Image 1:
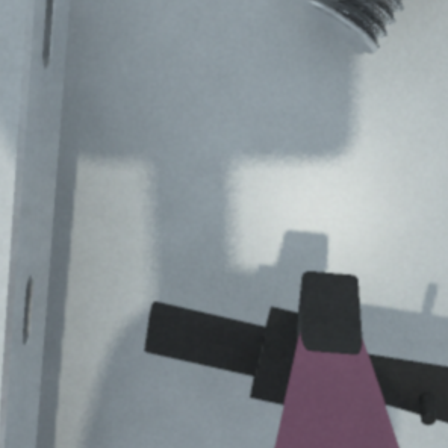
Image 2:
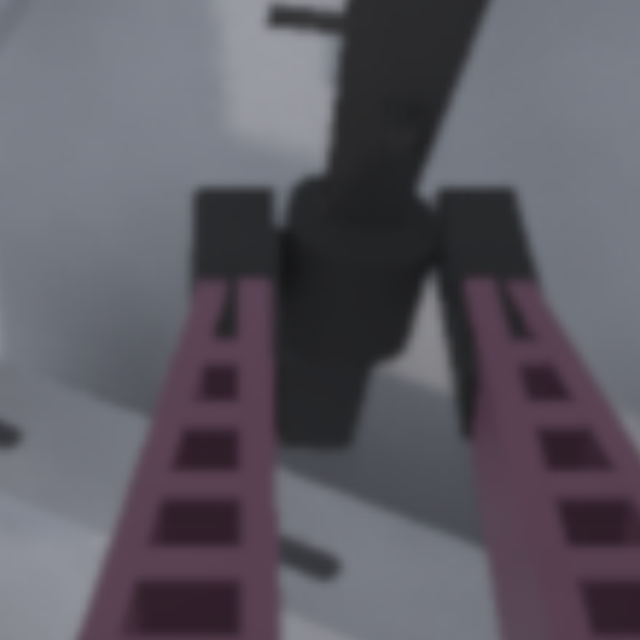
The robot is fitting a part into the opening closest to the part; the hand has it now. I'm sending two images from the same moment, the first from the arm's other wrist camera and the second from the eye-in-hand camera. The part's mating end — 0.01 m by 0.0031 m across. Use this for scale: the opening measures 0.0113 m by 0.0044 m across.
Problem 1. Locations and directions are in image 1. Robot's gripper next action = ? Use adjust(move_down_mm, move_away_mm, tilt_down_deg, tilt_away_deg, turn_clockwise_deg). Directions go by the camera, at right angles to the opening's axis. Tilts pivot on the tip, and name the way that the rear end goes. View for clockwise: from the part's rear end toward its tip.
adjust(-0.1, 0.2, -5, -1, 25)
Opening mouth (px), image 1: (28, 310)
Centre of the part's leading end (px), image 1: (148, 326)
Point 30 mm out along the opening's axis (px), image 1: (215, 335)
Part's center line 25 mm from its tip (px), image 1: (298, 360)
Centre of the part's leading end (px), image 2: (307, 438)
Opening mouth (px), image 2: (295, 553)
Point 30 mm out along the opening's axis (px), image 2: (316, 364)
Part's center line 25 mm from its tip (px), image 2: (349, 270)
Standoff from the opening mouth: 19 mm
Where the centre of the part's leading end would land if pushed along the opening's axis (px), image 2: (294, 554)
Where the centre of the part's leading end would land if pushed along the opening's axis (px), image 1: (28, 311)
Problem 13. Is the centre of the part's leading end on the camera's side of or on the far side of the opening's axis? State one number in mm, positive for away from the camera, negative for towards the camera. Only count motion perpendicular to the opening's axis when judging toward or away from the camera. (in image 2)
0
